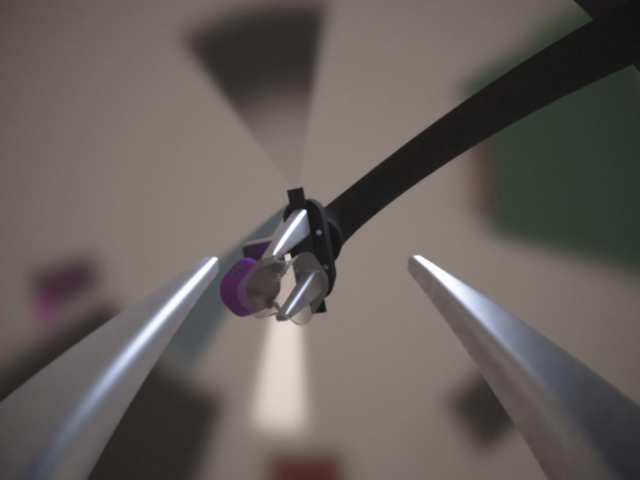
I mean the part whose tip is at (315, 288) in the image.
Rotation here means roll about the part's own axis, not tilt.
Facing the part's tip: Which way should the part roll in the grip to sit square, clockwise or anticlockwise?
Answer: clockwise

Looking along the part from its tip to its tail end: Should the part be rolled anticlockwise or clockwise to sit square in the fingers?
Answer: clockwise

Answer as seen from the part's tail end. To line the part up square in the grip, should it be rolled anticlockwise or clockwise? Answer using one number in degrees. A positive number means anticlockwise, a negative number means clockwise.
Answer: 27
